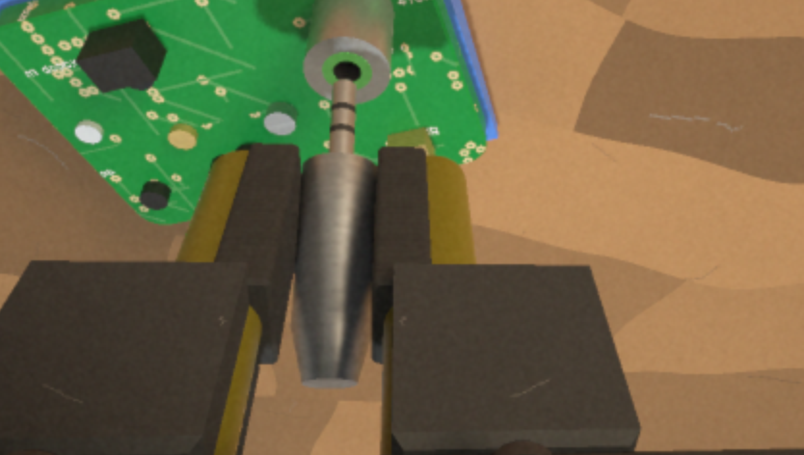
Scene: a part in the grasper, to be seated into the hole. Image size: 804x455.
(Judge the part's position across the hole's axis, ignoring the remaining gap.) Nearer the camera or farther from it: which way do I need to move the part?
Farther from it.

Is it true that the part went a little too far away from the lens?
No

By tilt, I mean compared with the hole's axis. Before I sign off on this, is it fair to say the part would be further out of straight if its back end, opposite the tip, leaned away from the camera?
Yes

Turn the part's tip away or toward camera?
away

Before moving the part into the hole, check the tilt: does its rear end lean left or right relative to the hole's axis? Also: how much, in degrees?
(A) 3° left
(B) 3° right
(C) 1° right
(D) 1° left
B

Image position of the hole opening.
(347, 71)

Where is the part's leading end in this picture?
(344, 83)

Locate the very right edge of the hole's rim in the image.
(361, 73)

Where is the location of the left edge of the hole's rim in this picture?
(332, 69)

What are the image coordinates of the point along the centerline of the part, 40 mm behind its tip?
(331, 356)

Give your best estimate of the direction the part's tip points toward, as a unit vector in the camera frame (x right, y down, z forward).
[-0.03, -0.91, 0.41]

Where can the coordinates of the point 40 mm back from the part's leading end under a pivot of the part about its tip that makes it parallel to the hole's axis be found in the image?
(317, 319)

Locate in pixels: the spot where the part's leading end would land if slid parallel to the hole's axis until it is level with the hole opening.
(346, 66)
